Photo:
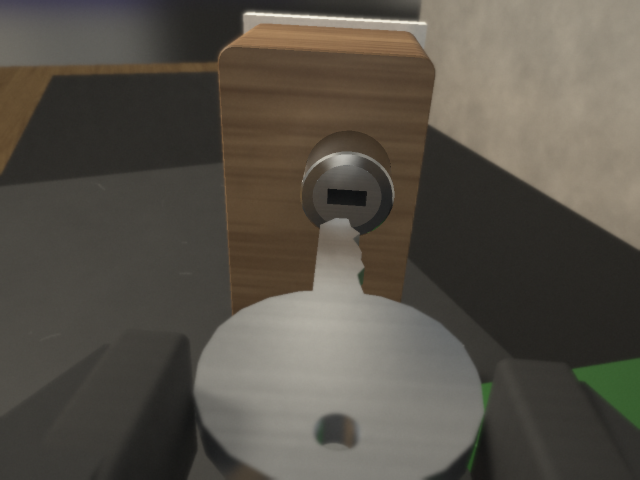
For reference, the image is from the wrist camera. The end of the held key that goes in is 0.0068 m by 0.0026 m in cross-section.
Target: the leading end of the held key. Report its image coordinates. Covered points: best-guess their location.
(341, 225)

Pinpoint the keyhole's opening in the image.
(346, 197)

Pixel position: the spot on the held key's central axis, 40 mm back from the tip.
(337, 407)

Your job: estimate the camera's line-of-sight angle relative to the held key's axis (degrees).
24.9°

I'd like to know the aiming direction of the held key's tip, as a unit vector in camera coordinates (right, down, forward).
[0.05, -0.45, 0.89]

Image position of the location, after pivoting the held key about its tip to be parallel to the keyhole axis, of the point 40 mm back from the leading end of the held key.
(328, 423)

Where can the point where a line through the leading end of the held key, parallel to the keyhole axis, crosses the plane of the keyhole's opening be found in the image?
(343, 193)

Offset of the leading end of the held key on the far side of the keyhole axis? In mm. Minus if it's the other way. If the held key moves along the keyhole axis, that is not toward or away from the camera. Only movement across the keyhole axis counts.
-0.7

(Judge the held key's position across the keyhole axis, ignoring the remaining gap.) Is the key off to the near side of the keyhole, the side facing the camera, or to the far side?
near

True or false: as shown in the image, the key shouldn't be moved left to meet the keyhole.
True

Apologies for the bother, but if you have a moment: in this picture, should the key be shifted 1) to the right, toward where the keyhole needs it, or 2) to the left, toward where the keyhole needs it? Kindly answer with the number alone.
1

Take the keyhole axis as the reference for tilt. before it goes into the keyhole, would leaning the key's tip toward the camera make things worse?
no

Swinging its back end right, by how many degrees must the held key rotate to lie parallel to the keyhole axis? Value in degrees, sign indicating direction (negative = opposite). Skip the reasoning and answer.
-1.0

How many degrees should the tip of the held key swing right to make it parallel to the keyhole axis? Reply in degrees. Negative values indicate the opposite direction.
1.0
